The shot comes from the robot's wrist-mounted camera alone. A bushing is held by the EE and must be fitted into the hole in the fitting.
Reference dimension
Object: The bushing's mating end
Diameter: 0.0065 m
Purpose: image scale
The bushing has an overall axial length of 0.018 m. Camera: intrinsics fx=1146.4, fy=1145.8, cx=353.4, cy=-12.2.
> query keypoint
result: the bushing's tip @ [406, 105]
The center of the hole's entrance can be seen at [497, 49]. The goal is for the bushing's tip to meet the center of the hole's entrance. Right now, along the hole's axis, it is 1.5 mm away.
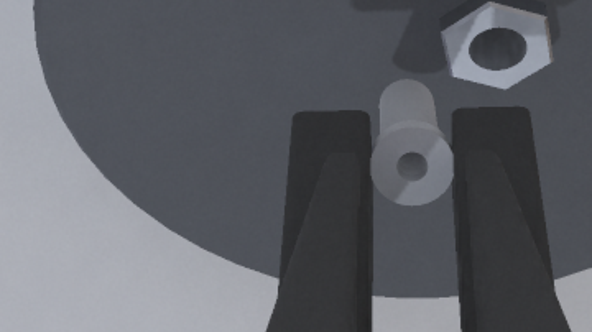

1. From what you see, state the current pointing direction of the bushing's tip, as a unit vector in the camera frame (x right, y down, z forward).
[0.01, -0.25, 0.97]

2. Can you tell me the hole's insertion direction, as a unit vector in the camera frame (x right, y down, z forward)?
[0.02, -0.63, 0.77]

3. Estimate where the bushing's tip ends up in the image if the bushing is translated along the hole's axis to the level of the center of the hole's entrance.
[406, 96]

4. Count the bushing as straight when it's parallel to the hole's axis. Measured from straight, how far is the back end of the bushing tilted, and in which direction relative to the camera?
25°, toward the camera

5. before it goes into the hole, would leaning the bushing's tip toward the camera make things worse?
no

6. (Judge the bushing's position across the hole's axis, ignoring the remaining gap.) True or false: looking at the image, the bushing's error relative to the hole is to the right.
False

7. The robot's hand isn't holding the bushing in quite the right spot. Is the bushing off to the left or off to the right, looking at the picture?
It's off to the left.

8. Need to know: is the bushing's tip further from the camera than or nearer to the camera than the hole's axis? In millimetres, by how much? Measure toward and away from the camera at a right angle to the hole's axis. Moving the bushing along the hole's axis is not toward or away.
further, 6.7 mm

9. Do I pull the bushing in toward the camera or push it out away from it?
Pull it in toward the camera, 6.7 mm.
